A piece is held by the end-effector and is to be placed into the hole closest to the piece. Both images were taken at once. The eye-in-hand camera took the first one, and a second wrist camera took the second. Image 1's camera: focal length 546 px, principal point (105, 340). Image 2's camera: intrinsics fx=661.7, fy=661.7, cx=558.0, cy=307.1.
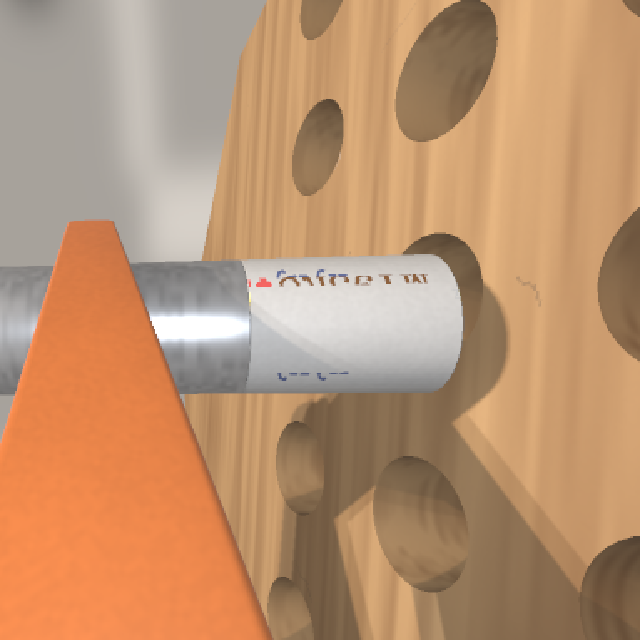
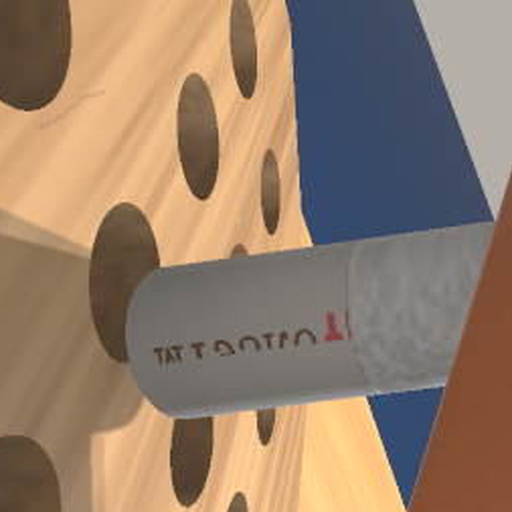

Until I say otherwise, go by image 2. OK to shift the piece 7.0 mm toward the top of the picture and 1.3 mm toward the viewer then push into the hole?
No. Tilt the piece's rear end 8° toward the bottom of the picture and 14° away from the viewer, pivoting on its tip. Then make that move, and slide it straight in.
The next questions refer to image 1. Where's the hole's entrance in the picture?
(427, 298)
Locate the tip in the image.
(427, 323)
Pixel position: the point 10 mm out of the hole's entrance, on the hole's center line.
(365, 293)
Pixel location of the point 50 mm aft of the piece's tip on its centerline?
(57, 330)
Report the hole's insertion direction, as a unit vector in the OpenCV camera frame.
[0.98, 0.05, 0.18]
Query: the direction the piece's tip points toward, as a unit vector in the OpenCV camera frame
[1.00, -0.02, -0.10]
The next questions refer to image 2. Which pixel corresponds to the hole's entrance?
(129, 283)
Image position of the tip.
(177, 342)
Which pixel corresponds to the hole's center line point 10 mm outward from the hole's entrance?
(221, 285)
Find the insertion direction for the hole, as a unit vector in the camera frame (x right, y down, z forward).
[-0.98, -0.02, -0.19]
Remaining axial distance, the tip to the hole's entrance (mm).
4.8 mm
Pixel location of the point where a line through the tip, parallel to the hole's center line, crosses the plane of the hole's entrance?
(133, 342)
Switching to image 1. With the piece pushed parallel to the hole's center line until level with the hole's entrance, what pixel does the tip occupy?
(459, 325)
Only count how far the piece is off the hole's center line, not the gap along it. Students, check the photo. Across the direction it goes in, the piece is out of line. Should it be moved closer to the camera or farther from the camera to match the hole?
Farther
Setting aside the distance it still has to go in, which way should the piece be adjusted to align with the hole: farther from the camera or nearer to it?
Farther
